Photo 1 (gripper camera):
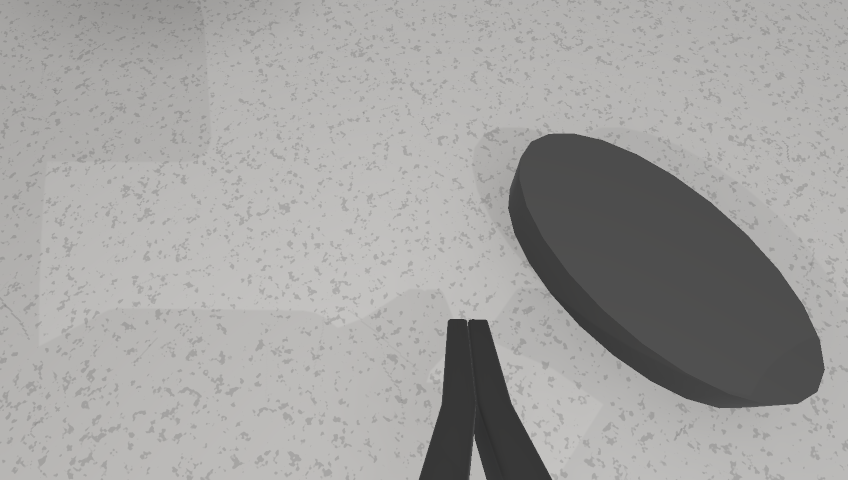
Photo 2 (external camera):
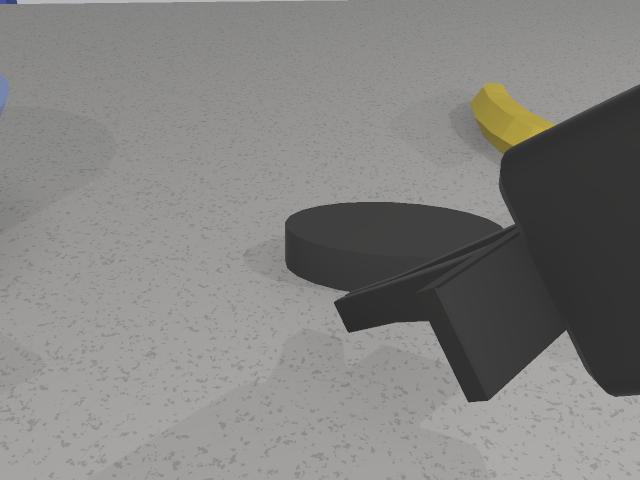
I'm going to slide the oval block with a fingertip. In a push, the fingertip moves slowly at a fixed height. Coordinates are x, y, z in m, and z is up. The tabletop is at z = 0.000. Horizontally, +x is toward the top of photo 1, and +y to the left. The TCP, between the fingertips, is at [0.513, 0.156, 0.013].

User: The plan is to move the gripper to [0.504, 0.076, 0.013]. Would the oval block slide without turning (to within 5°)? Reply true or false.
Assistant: false

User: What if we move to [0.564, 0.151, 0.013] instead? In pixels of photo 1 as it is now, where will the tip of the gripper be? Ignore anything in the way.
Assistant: [479, 161]
